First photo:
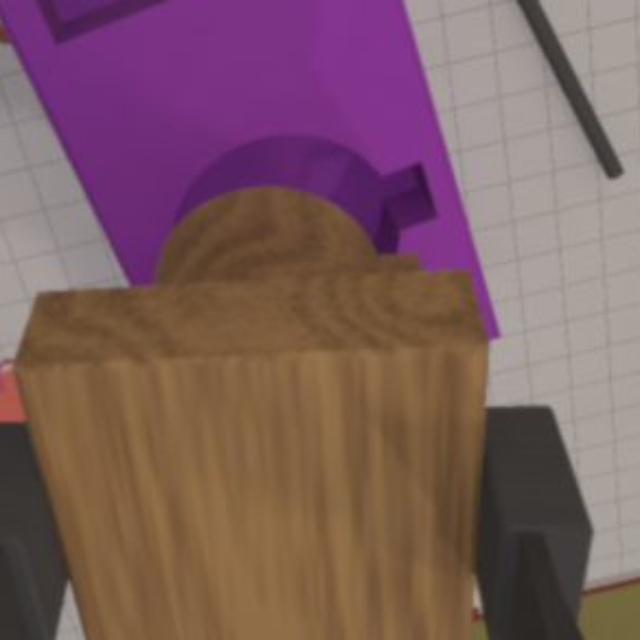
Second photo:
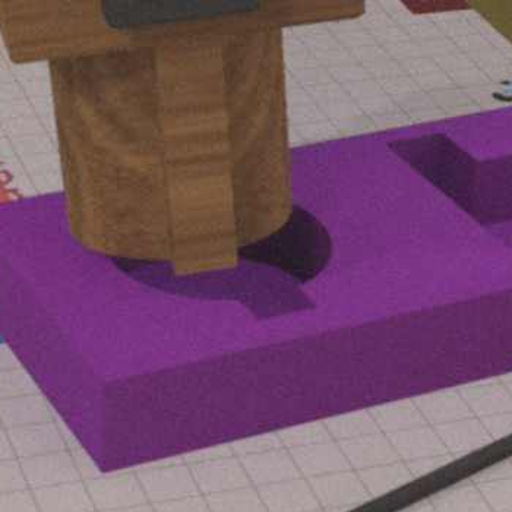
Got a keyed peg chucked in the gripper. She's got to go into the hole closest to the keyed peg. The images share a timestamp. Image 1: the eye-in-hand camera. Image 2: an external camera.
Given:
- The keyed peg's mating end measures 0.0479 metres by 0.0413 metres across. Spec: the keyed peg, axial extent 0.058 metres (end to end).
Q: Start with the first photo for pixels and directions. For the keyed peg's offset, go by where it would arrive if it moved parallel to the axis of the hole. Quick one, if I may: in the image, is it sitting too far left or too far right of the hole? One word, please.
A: left
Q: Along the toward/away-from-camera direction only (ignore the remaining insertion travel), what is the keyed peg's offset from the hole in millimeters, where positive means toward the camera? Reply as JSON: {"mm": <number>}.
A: {"mm": -6}
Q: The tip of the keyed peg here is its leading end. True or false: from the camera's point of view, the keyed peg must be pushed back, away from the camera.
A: False
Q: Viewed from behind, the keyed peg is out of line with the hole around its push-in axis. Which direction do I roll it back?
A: Counterclockwise
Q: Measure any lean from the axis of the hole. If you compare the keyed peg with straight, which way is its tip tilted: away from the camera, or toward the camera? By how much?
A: Toward the camera, 4 degrees
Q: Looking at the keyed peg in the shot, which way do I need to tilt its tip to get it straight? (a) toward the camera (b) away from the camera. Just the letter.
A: b
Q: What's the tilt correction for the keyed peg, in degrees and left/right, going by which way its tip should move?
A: 8° left
